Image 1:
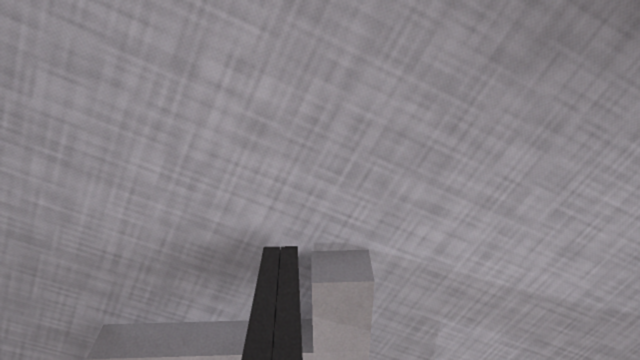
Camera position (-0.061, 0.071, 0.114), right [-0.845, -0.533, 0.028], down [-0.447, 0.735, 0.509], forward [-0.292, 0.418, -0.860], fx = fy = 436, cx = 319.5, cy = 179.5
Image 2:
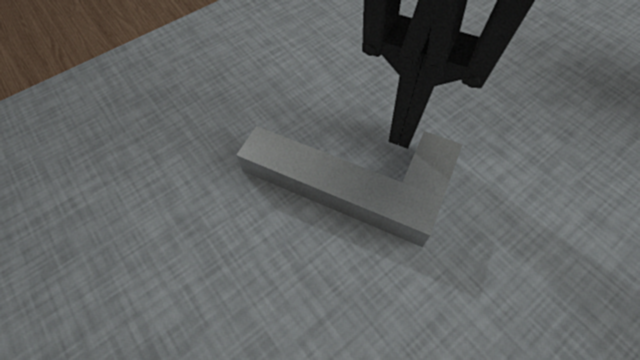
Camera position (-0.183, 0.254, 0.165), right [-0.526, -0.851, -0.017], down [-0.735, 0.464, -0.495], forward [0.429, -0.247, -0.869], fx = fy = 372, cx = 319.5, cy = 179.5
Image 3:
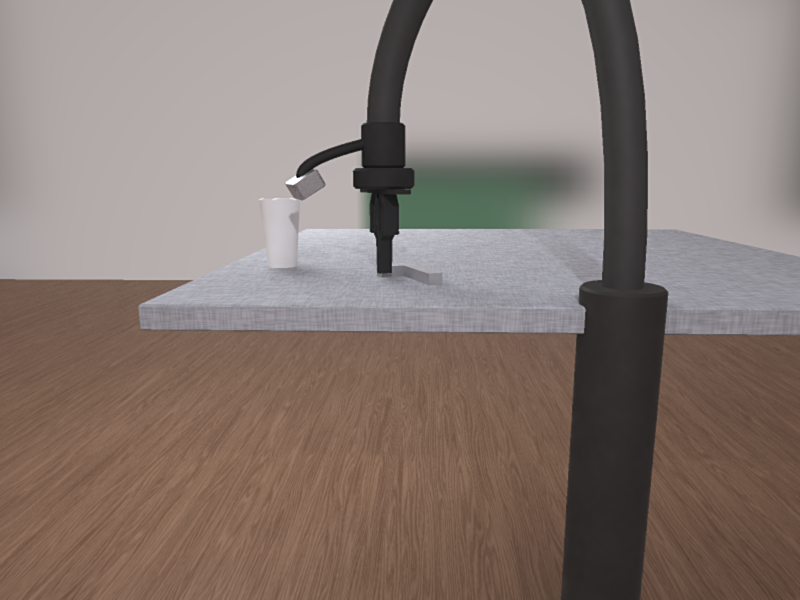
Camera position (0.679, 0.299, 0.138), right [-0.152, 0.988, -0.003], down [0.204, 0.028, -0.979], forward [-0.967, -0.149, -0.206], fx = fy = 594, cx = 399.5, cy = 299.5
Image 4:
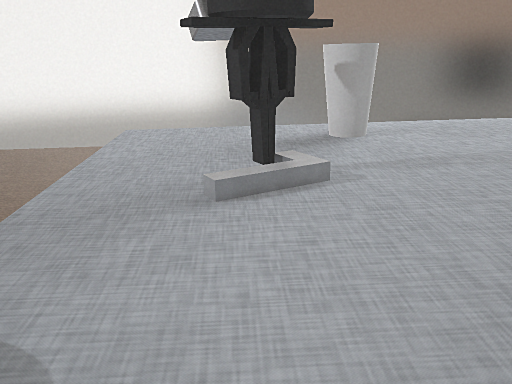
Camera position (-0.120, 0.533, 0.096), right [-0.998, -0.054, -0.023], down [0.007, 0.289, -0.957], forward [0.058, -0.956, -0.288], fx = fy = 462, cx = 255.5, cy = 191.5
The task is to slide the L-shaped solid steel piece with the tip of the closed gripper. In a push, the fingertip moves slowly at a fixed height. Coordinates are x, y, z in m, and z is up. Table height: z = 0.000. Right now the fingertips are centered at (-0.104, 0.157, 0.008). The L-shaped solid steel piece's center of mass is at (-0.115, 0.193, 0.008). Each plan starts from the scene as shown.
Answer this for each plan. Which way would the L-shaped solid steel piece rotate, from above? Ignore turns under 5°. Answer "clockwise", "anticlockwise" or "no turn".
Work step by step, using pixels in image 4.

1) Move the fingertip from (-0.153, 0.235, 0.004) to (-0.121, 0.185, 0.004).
Center of mass: (276, 173)
Path: (332, 193) to (283, 175)
Looking along the push, its line passes 0.009 m right of the center of mass.
Pushing on the right turns it counterclockwise.
Answer: anticlockwise

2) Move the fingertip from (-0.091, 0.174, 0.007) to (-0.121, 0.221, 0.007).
Center of mass: (276, 173)
Path: (246, 169) to (284, 184)
Looking along the push, its line passes 0.010 m right of the center of mass.
Pushing on the right turns it counterclockwise.
Answer: anticlockwise

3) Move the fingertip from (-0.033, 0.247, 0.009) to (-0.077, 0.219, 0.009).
Center of mass: (276, 173)
Path: (149, 193) to (221, 181)
Looking along the push, its line passes 0.001 m right of the center of mass.
That leaves almost no lever to turn it.
Answer: no turn
